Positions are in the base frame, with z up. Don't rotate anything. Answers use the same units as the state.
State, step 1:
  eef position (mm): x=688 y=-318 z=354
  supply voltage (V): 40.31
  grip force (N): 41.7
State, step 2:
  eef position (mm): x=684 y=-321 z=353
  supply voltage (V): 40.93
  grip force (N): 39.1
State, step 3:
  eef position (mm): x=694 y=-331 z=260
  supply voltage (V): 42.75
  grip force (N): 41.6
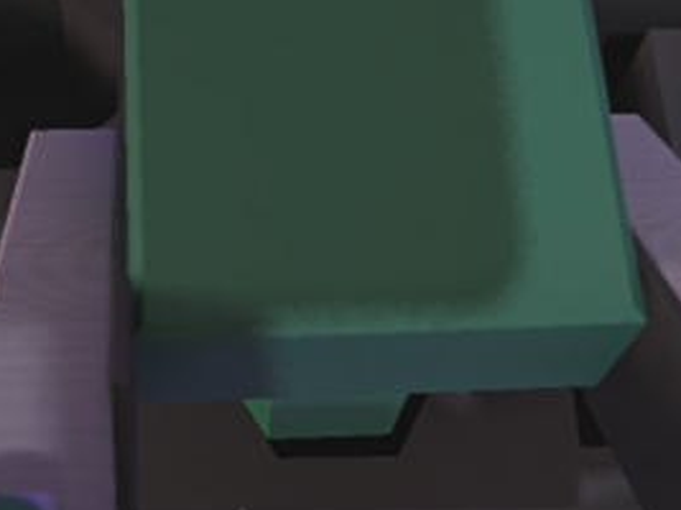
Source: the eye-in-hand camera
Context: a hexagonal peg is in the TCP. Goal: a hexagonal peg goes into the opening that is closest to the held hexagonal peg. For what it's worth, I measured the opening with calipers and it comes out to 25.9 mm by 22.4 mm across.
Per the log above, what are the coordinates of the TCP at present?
x=694 y=-331 z=260
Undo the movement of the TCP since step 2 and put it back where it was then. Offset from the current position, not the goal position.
x=-10 y=10 z=93
